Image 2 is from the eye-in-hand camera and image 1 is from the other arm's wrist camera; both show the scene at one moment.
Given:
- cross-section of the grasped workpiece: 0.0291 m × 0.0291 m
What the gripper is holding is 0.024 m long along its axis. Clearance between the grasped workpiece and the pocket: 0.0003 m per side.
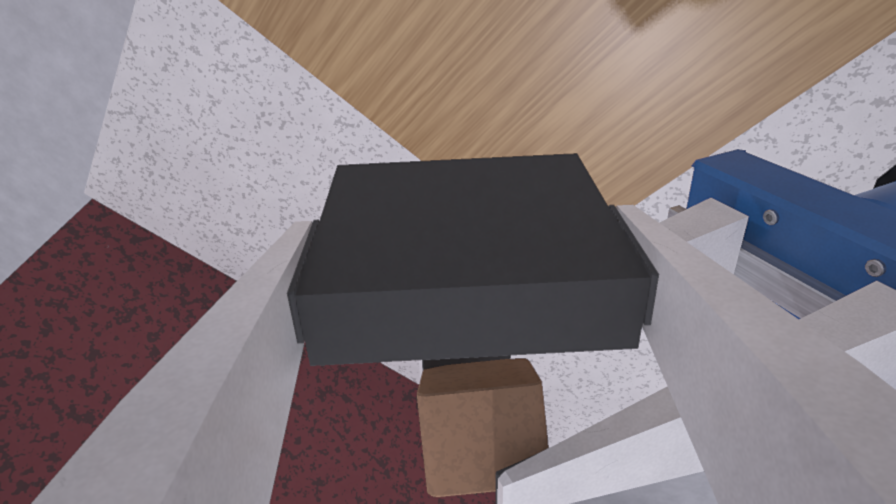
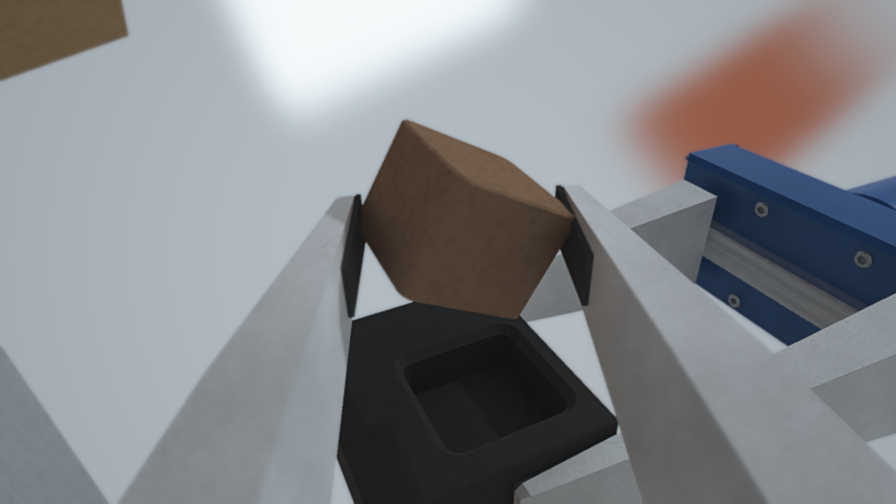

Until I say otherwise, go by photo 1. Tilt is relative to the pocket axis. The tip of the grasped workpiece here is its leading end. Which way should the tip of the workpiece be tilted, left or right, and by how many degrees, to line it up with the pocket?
Right, 6 degrees

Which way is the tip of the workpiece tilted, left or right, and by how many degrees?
Left, 6 degrees

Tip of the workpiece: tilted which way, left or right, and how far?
6° to the left

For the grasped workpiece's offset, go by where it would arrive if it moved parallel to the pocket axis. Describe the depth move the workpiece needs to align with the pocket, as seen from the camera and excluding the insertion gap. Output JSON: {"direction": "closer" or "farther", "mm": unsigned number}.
{"direction": "closer", "mm": 8.2}

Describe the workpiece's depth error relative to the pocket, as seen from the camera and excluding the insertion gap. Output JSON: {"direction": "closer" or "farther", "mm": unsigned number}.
{"direction": "farther", "mm": 8.2}

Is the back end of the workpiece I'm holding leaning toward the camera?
Yes.

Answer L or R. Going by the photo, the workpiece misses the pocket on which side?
L
